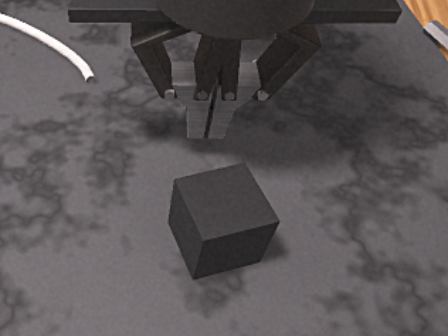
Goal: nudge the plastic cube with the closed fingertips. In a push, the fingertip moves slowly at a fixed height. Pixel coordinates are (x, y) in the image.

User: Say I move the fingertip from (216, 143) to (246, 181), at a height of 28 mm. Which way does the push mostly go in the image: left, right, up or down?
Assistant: down

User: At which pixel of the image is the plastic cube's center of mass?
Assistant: (218, 221)

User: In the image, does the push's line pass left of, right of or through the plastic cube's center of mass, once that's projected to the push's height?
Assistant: Right of it

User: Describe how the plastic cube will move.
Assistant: It slides, and turns clockwise by about 30° (seen from above).
